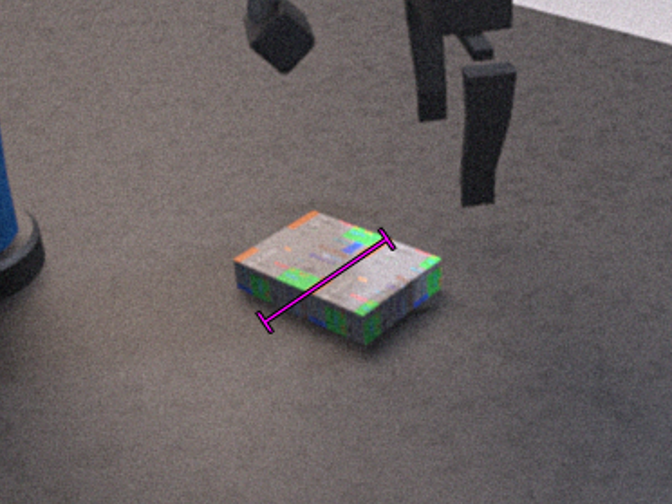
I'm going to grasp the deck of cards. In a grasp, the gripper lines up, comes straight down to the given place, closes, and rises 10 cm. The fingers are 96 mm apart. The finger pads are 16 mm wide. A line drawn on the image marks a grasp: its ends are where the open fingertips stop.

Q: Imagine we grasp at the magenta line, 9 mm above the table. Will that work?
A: Yes.
